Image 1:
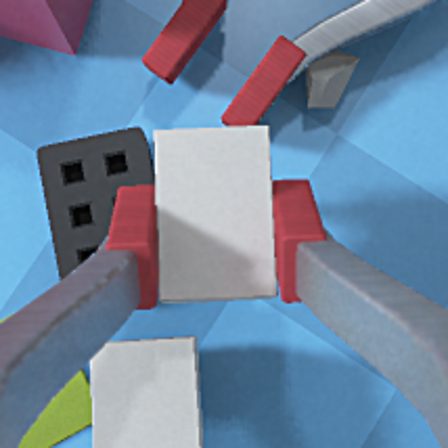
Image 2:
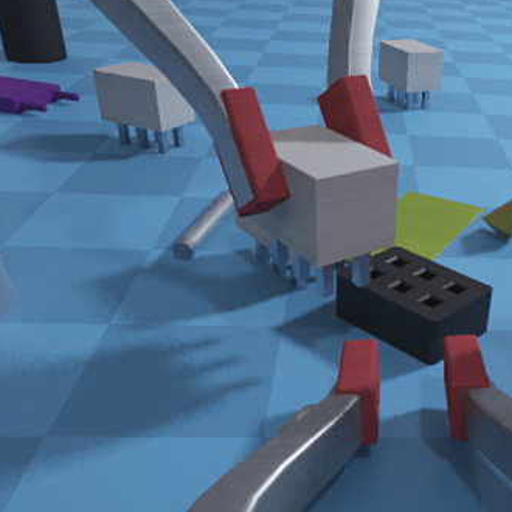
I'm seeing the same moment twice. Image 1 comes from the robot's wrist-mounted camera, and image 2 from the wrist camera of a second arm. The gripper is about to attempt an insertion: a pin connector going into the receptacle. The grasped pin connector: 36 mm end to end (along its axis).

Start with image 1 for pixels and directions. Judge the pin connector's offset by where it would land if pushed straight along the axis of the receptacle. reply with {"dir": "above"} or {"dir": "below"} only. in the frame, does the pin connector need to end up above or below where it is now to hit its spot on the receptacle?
{"dir": "above"}
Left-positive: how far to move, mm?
30.2 mm
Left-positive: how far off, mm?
-30.2 mm
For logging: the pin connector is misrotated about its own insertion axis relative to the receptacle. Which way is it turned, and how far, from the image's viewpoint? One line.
clockwise 9.7 degrees
